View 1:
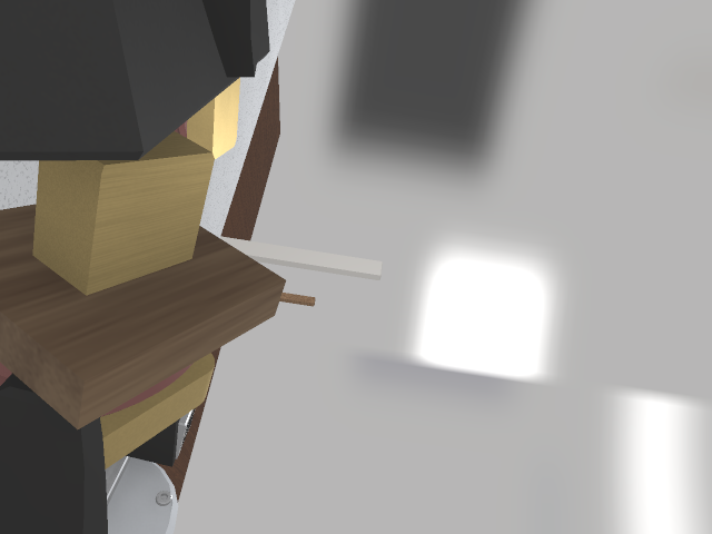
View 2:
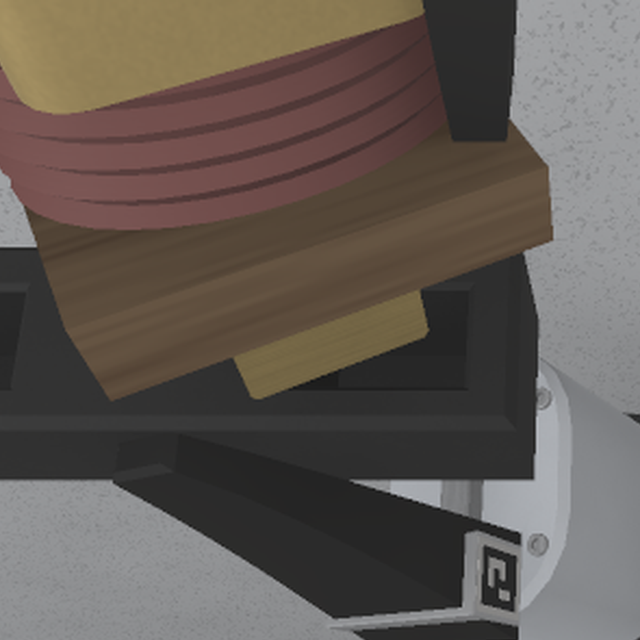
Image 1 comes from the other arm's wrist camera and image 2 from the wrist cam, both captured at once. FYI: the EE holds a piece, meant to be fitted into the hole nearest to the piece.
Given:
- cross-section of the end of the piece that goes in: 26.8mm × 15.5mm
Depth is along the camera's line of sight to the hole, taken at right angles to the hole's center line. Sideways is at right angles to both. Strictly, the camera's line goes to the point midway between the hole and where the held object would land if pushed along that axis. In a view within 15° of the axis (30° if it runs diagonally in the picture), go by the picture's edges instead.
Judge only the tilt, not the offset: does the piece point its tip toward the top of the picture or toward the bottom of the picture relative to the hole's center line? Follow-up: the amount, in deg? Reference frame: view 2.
20 degrees down
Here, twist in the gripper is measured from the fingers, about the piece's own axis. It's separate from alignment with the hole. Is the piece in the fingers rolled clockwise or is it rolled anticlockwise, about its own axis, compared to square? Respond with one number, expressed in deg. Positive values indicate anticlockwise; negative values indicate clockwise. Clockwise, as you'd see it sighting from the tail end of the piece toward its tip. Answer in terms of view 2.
29
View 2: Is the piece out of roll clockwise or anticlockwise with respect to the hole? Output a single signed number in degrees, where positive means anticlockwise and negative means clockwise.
29
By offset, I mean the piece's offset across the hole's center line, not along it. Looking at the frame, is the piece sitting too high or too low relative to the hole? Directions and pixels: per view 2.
Too low
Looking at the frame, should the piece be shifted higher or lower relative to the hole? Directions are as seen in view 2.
Higher
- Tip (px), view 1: (136, 141)
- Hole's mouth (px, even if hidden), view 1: (106, 125)
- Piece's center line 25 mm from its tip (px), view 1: (119, 253)
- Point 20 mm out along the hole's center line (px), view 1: (130, 230)
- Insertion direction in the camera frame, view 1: [0.00, -0.88, -0.48]
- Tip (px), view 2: (326, 335)
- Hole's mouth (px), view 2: (377, 335)
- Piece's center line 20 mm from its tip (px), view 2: (289, 228)
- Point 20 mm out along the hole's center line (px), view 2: (339, 272)
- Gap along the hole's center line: 4.5 mm
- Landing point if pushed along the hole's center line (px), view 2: (334, 347)
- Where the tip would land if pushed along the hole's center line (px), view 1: (131, 117)
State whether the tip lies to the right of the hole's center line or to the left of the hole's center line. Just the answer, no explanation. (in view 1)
Right
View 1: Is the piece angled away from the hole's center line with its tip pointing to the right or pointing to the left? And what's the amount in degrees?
18 degrees right
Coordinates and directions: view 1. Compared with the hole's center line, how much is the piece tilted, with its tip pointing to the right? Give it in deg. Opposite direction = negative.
18
